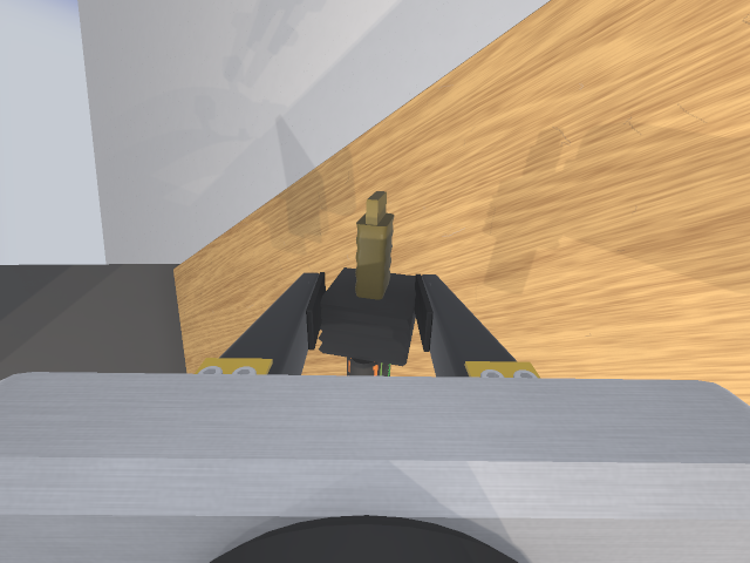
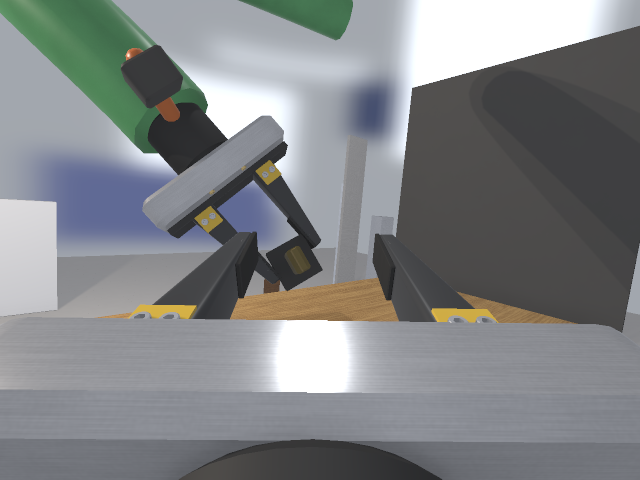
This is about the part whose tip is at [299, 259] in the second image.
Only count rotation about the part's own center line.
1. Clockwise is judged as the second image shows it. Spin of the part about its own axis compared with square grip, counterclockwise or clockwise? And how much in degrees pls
12° clockwise
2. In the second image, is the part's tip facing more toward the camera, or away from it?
toward
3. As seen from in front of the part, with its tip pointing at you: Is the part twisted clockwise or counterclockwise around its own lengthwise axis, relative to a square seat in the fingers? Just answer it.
clockwise
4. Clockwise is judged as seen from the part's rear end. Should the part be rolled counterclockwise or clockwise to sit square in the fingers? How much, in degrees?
12° clockwise
